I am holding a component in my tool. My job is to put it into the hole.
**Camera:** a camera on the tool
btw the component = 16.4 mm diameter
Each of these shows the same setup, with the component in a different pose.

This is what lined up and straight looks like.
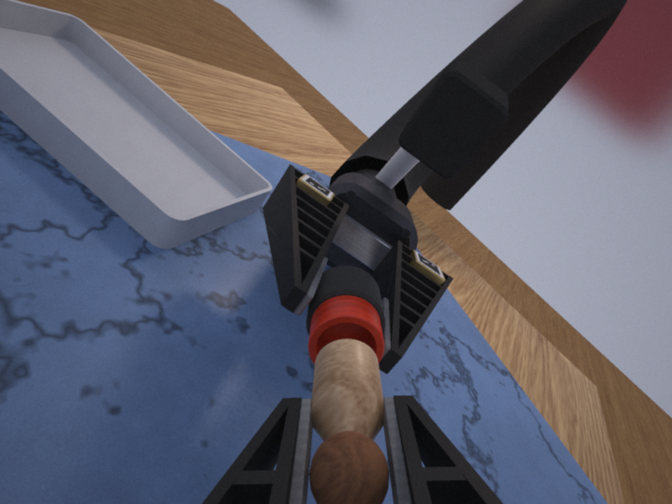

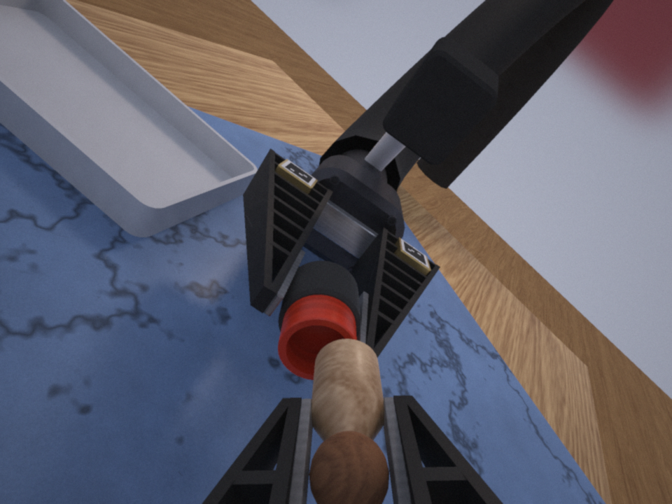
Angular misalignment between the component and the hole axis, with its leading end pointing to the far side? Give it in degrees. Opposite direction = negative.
3.6
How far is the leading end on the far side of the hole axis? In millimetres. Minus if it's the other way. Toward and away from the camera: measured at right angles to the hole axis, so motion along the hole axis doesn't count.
1.4

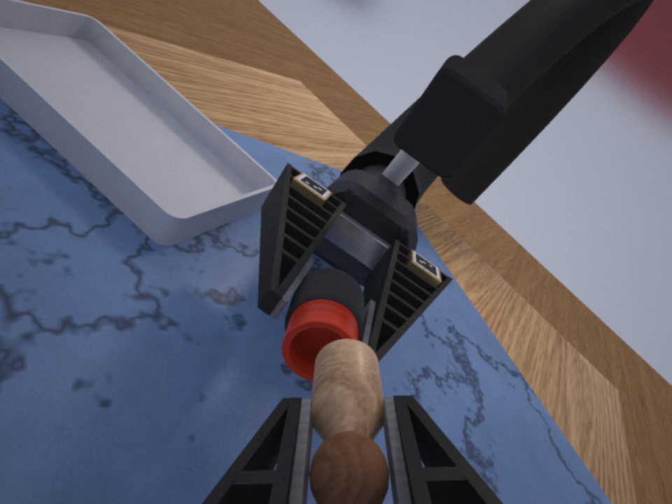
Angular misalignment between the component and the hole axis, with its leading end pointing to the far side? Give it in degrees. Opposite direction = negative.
1.7
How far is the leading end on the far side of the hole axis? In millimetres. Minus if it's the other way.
-2.4

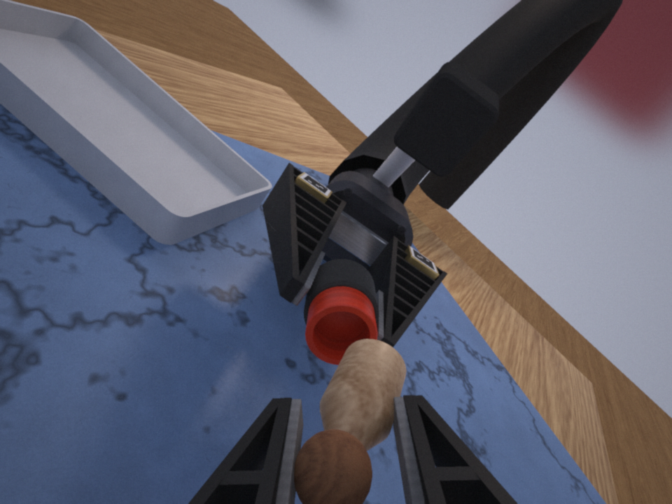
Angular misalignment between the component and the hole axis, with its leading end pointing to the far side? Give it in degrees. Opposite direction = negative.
-0.5
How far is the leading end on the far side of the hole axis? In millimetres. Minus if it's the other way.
-0.3
